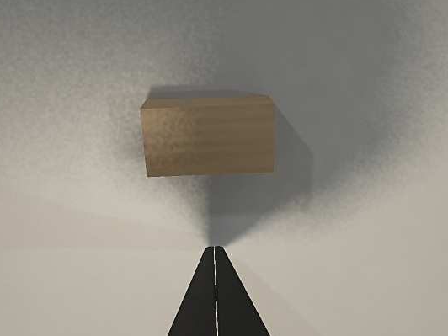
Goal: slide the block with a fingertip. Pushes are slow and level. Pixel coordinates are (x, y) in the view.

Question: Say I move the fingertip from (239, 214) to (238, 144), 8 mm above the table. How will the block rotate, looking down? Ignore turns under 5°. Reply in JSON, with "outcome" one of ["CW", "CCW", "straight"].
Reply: {"outcome": "CCW"}
